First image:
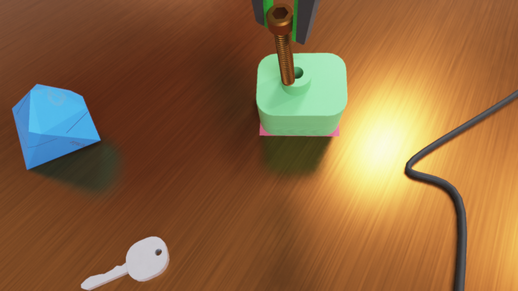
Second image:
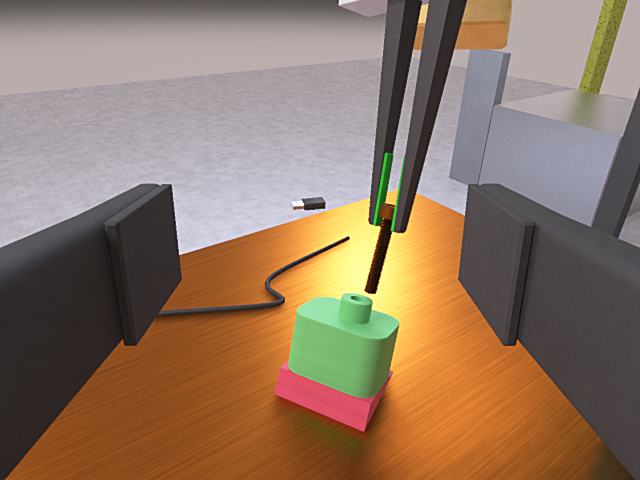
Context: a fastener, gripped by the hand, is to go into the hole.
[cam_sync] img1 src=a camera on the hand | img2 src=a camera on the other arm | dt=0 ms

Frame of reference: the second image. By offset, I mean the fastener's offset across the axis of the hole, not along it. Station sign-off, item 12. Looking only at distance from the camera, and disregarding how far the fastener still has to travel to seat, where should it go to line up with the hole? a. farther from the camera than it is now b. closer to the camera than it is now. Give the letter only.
b
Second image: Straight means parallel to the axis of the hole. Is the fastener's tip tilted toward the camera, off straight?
No.
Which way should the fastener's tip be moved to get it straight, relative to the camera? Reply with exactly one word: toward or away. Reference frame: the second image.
toward
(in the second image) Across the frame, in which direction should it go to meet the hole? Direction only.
left
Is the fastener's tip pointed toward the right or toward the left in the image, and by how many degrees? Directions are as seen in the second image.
Toward the left, 3°
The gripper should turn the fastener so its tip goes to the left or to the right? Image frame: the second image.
So the tip goes to the right.
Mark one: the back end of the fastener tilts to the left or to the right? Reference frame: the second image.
right
